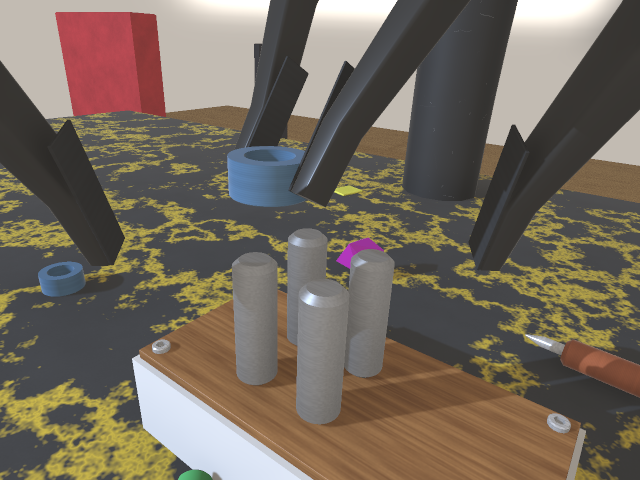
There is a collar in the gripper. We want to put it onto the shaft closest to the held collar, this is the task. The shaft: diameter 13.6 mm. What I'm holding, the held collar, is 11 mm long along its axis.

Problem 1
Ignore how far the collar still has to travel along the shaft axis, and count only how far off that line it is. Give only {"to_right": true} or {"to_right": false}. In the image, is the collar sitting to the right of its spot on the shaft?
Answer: {"to_right": true}
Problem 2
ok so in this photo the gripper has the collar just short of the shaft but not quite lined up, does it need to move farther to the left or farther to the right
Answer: farther to the left
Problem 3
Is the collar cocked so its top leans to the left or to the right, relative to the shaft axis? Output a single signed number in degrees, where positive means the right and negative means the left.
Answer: 0.0
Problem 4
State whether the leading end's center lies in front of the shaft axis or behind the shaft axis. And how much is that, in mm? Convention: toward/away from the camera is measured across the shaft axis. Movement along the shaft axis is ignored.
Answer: behind, 3 mm
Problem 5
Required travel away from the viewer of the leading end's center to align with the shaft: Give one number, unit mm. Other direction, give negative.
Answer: -3
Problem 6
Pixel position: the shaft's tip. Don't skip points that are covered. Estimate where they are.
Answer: [254, 259]
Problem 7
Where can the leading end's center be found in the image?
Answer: [270, 193]
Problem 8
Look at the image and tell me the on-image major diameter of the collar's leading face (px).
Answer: 81 px
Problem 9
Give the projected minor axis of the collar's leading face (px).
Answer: 25 px
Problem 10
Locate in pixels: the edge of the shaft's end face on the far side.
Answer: [254, 252]
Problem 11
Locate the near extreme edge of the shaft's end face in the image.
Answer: [254, 266]
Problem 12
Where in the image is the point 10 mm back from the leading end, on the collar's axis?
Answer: [270, 159]
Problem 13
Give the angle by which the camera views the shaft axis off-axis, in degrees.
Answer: 63.5°
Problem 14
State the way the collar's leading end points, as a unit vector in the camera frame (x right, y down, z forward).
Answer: [-0.04, 0.91, 0.41]
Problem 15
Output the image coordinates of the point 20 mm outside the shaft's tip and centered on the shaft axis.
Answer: [253, 194]
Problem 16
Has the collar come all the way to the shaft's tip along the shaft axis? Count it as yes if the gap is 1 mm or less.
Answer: no
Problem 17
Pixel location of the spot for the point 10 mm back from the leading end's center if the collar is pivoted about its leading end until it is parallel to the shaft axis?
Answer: [270, 159]
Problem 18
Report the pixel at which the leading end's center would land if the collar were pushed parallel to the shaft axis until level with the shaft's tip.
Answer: [270, 254]
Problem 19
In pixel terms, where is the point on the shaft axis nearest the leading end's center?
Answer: [253, 196]
